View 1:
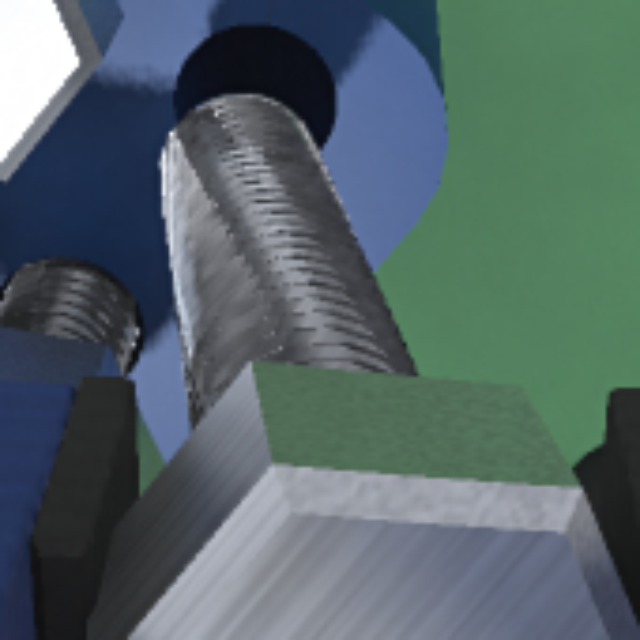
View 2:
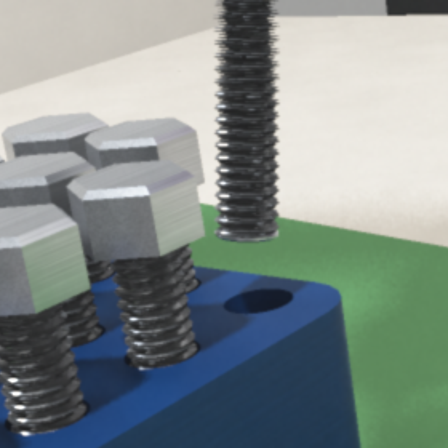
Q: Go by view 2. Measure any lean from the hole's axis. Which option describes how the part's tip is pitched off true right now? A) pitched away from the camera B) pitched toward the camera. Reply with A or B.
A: B
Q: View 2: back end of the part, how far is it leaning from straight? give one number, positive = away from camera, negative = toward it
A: +5°
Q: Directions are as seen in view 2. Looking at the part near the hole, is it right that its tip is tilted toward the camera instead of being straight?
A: Yes
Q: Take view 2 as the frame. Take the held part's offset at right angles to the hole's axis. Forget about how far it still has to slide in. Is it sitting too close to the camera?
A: Yes
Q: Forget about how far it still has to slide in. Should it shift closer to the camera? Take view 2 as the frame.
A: No
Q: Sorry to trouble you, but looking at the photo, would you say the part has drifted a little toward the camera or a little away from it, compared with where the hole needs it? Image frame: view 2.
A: toward
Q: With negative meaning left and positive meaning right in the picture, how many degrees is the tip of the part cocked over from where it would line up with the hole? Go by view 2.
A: -8°
